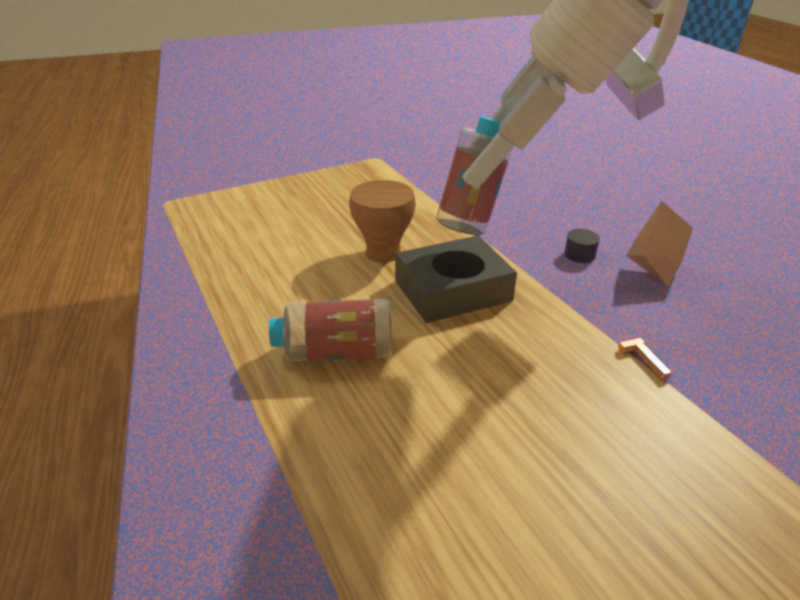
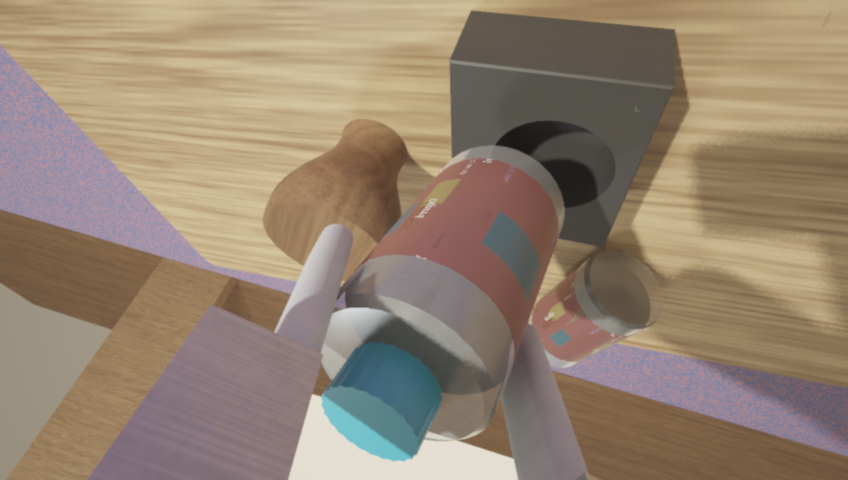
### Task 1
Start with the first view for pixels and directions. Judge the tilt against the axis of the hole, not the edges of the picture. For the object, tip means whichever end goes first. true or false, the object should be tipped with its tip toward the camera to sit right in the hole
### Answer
false
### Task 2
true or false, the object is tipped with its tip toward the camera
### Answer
true
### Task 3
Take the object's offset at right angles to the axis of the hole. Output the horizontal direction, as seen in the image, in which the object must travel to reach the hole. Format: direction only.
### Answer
right
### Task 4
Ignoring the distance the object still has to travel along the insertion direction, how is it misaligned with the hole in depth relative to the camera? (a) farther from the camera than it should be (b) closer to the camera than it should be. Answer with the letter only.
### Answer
a
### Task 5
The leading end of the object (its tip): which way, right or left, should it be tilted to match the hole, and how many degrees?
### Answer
Right, 13°
